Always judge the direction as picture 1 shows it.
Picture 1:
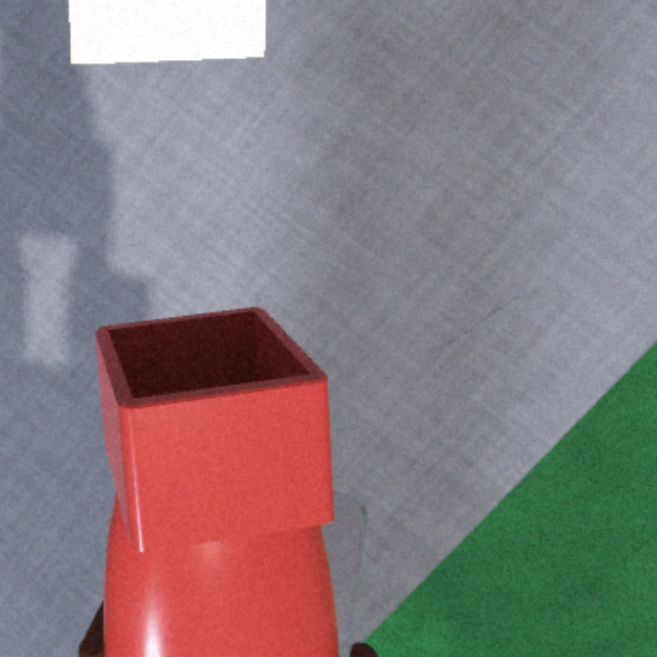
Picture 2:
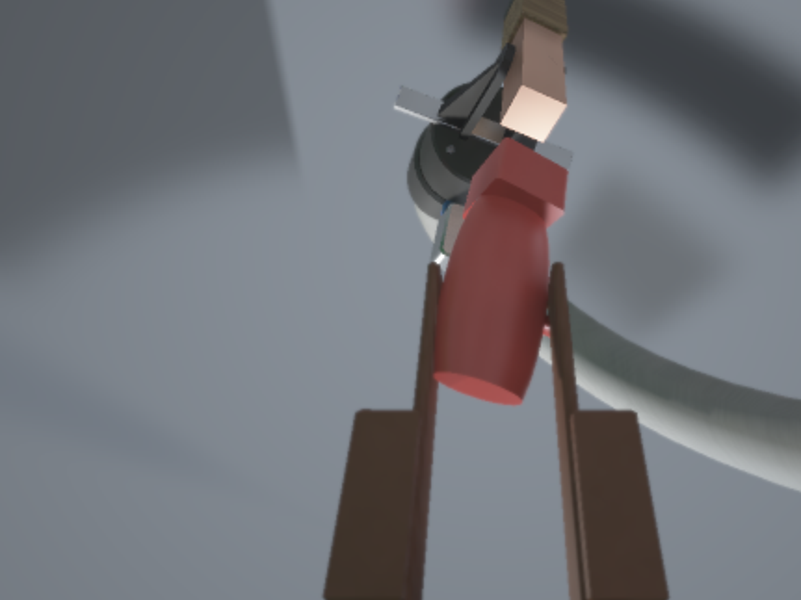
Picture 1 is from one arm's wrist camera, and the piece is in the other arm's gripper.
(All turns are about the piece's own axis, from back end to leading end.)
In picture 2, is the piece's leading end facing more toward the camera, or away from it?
Away

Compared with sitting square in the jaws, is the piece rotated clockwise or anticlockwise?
Anticlockwise

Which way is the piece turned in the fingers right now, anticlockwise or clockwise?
Anticlockwise
